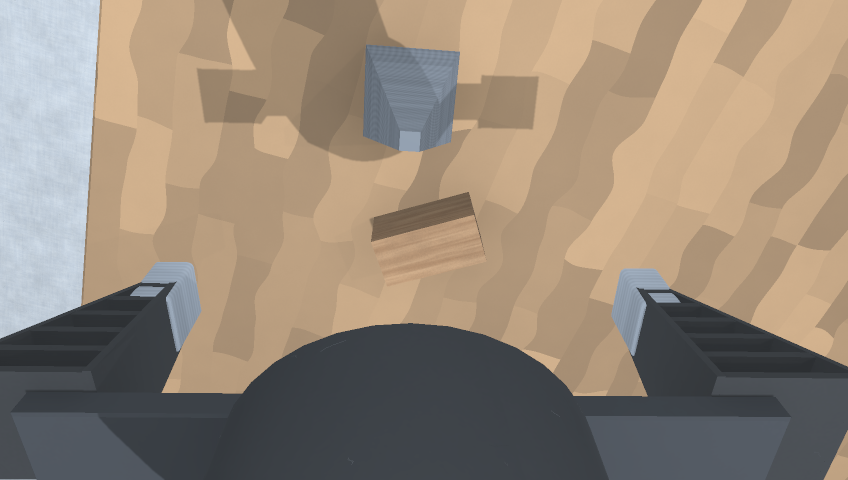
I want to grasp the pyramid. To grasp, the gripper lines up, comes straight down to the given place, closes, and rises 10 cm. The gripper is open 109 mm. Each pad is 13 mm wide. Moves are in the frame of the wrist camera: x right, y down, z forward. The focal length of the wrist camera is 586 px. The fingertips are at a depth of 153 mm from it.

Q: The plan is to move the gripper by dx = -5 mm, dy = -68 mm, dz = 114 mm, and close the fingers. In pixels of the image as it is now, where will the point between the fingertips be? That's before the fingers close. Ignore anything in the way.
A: (404, 119)

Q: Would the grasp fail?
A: No.
